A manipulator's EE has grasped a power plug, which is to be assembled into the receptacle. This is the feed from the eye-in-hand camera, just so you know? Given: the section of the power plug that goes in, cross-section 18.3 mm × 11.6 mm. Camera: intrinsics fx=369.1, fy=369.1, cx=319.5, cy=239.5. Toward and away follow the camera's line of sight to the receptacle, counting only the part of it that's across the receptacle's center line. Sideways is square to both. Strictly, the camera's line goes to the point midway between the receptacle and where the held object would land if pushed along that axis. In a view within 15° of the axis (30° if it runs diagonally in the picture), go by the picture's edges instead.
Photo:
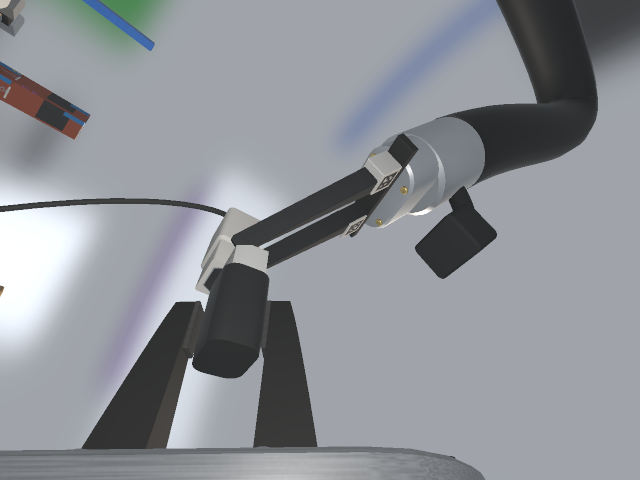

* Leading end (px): (244, 260)
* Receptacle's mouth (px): (221, 282)
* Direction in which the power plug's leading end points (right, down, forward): [-0.01, -0.67, 0.74]
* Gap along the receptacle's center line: 10.9 mm
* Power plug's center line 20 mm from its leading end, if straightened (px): (232, 301)
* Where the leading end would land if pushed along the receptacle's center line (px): (249, 241)
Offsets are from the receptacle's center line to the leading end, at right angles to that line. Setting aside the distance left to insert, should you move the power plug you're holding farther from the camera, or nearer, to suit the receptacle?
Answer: Farther
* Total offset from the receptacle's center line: 29.0 mm
